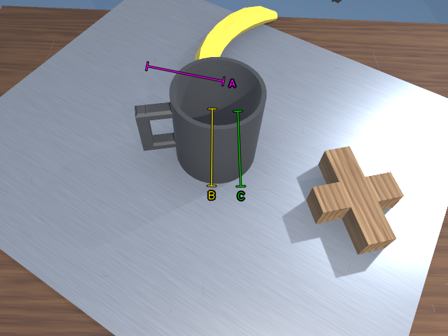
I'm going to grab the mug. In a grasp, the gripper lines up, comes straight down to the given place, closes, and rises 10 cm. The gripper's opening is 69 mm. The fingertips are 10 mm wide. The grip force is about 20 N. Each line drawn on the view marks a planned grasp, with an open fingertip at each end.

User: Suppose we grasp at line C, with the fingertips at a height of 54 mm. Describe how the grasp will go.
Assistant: It's held firmly, and lifts cleanly.
